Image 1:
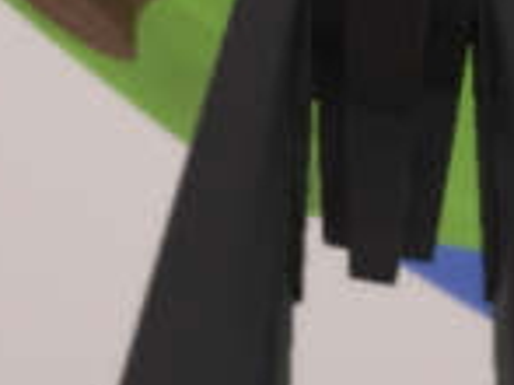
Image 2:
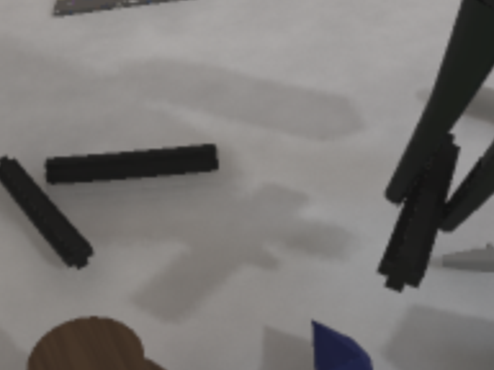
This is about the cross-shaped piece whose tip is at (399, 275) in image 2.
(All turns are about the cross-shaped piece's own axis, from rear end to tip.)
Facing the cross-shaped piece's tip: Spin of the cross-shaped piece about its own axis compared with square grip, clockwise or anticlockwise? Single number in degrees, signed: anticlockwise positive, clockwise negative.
+10
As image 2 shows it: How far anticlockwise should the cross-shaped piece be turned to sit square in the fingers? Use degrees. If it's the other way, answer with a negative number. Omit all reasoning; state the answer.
-10
